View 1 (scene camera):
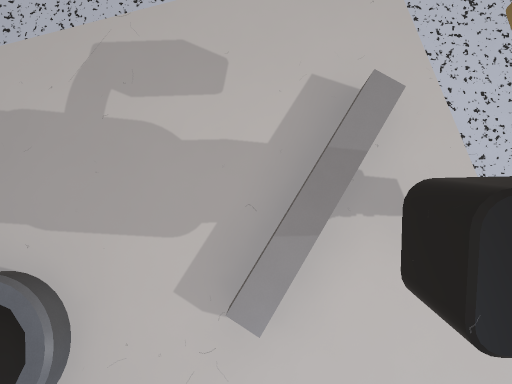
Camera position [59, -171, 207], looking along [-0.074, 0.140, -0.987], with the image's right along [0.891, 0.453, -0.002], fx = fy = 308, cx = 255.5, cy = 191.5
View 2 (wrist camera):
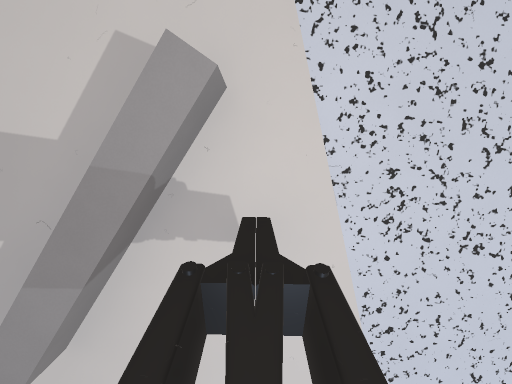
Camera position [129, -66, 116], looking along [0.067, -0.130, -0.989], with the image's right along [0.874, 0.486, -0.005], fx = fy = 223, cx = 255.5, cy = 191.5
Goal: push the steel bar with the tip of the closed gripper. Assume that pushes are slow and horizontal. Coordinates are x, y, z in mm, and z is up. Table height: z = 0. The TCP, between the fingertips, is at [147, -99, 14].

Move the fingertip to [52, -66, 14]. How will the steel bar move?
It slides, and turns counterclockwise by about 30° (seen from above).

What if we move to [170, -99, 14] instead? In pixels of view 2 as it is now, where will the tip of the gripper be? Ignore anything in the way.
[298, 261]

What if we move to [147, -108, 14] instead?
[247, 252]

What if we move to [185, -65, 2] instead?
[352, 209]

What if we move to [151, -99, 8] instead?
[263, 238]

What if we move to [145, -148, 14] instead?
[206, 317]
